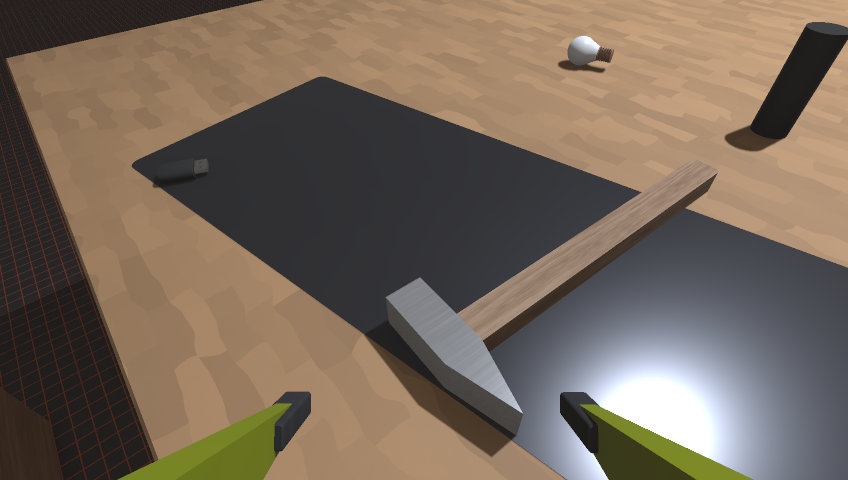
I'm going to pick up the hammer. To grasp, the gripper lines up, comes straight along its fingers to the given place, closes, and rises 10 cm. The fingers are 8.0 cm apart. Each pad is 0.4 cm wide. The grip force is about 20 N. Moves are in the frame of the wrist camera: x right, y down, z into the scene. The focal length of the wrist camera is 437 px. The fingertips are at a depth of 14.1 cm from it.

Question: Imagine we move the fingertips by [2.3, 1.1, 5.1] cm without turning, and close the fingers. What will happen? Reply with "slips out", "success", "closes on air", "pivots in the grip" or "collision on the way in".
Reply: success
